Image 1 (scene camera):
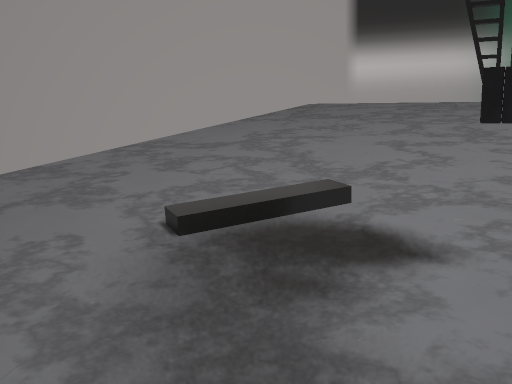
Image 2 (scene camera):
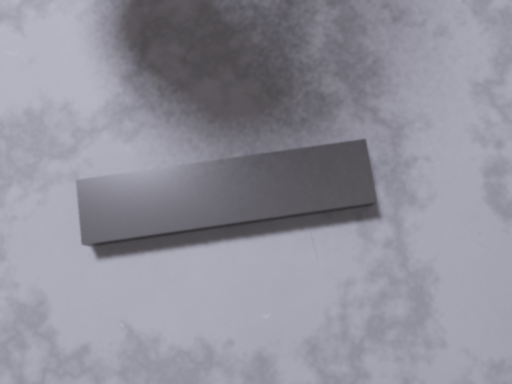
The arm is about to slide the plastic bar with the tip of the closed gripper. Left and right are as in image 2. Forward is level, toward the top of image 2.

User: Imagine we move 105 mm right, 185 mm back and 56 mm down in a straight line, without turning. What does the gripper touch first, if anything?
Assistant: Nothing
